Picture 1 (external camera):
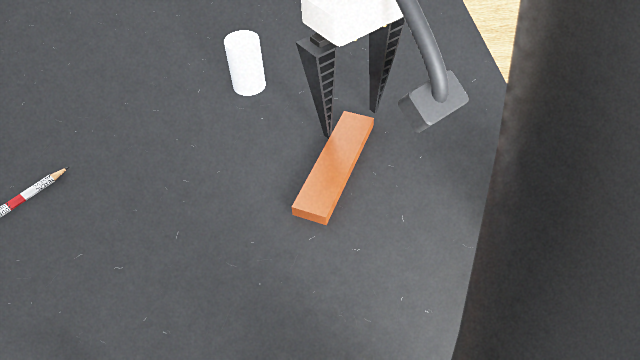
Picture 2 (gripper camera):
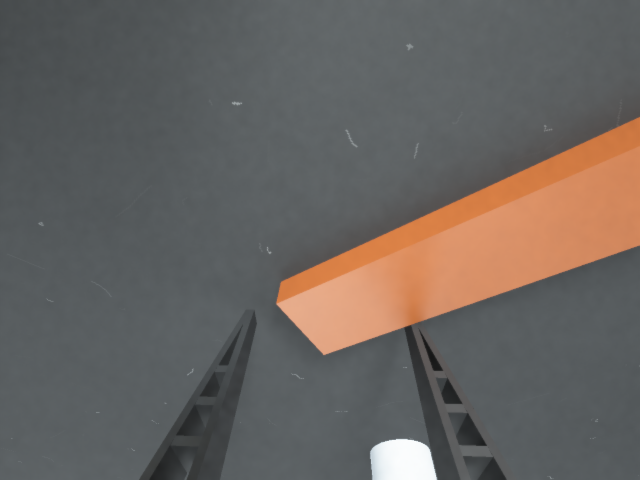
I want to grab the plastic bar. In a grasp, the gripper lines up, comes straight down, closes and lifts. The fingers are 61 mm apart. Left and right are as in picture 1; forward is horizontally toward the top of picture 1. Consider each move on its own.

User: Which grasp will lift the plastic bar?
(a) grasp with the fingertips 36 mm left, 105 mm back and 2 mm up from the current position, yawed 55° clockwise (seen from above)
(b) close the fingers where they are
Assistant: (a)

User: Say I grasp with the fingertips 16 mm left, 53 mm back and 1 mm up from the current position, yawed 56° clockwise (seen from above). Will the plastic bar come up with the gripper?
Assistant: Yes.

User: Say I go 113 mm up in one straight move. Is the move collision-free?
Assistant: Yes.

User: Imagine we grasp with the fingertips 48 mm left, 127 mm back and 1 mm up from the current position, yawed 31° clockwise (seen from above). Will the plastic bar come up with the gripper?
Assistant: No.

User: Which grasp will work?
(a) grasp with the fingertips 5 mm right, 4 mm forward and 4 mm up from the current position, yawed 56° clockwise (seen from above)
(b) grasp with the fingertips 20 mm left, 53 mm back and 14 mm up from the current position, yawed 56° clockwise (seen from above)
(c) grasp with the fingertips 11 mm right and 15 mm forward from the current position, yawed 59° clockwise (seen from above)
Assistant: (a)

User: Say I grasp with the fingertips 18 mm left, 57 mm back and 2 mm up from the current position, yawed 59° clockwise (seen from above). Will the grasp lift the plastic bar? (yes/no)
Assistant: yes

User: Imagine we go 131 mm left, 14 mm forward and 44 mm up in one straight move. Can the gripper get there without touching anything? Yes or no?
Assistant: Yes

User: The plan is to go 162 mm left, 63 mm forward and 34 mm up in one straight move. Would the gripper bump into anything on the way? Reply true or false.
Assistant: true

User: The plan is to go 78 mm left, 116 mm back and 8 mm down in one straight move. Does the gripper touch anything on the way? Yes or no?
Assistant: Yes

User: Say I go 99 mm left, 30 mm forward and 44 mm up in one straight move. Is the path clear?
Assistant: Yes.
